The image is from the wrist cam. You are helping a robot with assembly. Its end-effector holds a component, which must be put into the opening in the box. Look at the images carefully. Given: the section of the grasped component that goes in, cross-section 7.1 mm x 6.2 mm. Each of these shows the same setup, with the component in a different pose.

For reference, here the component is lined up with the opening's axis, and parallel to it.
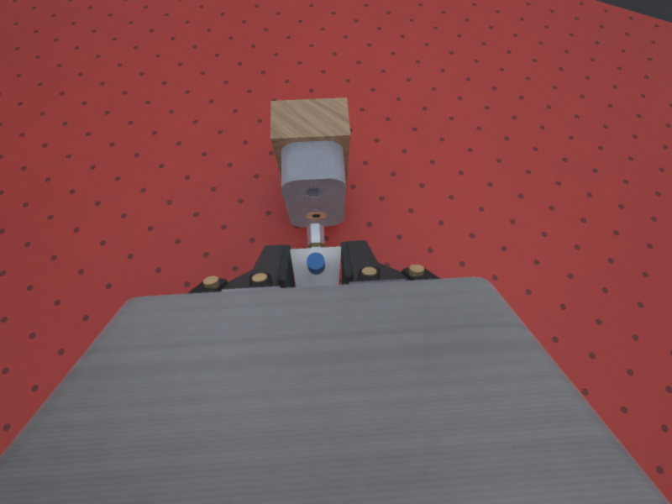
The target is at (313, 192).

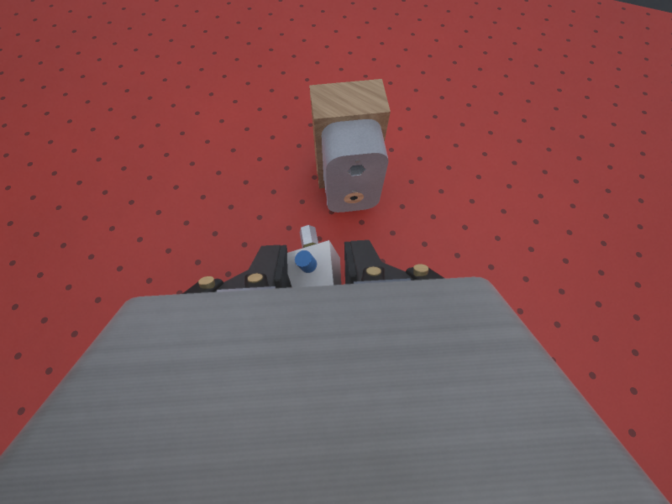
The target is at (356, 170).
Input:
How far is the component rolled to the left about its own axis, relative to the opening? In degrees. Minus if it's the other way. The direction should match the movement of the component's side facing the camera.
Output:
14

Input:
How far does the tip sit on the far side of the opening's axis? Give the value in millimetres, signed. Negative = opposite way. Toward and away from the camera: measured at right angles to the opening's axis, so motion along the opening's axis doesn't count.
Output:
2.3

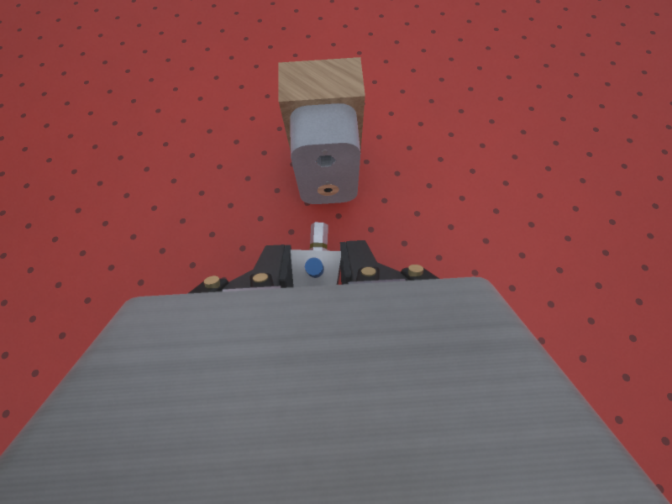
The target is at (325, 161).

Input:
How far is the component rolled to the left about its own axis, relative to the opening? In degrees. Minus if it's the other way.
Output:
1

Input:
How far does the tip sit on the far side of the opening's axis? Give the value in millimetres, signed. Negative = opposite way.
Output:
11.8

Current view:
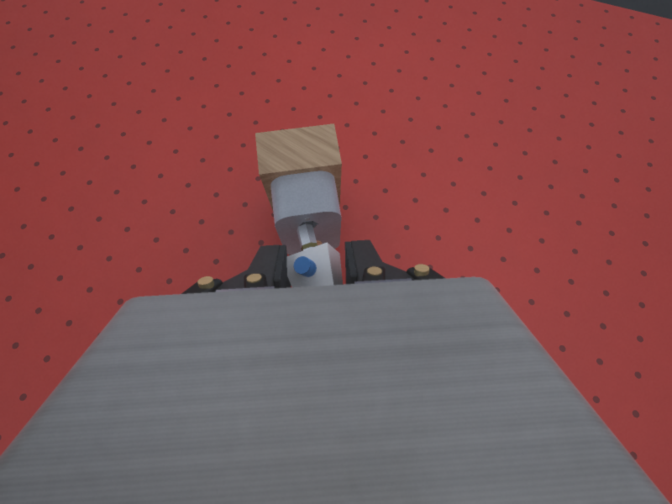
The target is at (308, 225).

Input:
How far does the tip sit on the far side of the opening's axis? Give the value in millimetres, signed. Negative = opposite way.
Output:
-0.3

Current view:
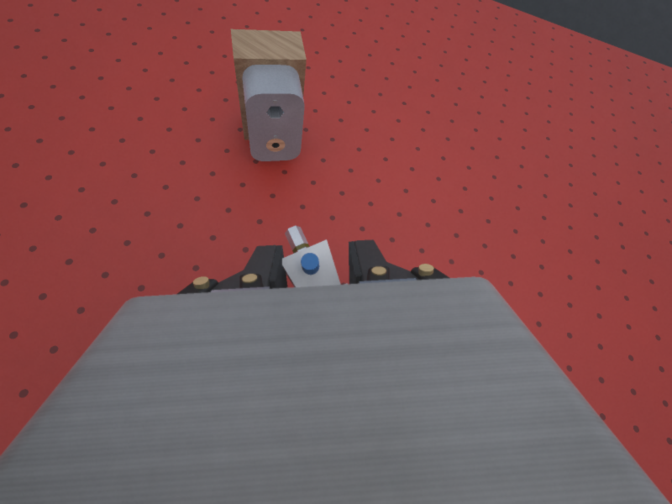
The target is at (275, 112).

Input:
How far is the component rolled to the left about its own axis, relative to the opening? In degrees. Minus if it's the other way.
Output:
9

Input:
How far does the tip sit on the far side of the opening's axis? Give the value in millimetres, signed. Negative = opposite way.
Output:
2.6

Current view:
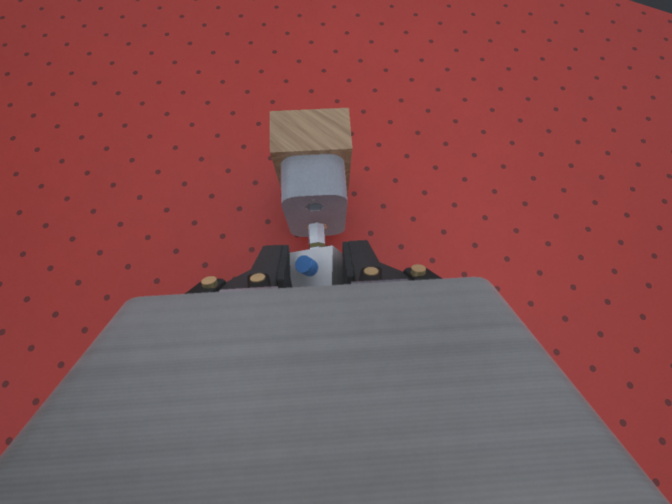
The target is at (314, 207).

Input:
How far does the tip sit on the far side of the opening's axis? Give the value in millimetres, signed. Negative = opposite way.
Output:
-0.1

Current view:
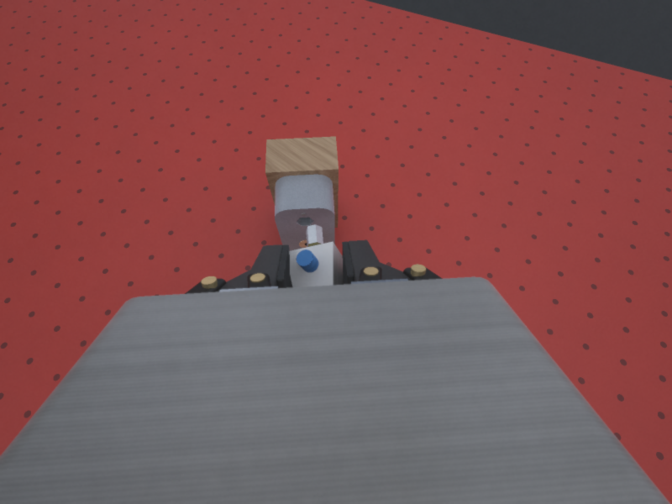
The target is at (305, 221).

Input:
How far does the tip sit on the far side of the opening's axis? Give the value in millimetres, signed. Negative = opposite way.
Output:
-10.8

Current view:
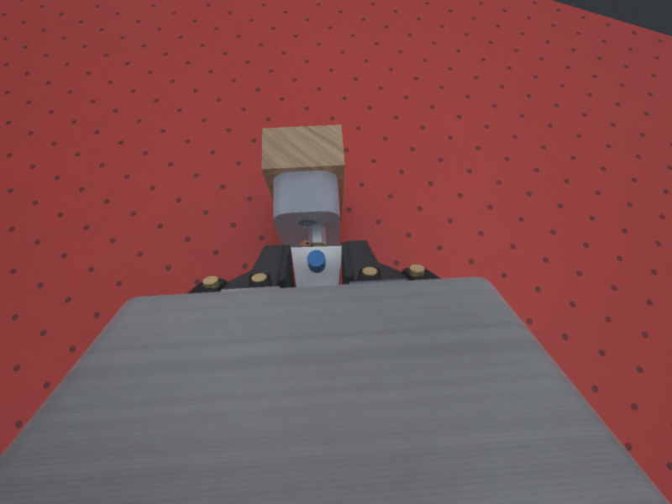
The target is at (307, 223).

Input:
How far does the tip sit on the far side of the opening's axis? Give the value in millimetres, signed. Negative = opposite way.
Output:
1.0
